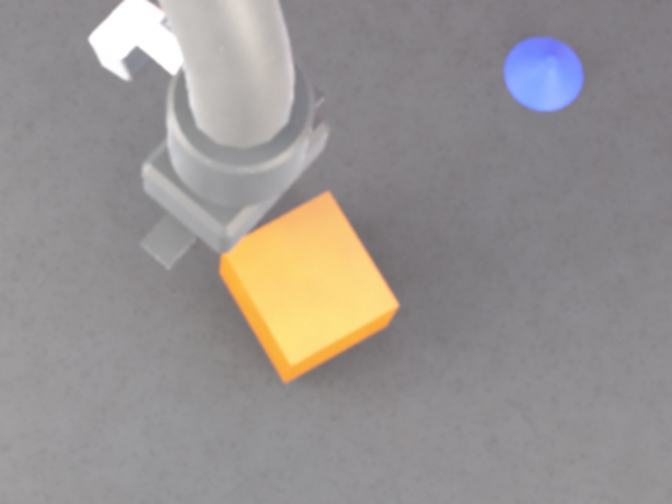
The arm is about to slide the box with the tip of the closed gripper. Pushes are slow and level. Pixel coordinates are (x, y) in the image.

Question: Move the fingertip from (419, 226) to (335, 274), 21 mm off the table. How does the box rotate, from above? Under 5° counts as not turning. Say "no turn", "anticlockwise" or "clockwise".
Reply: no turn
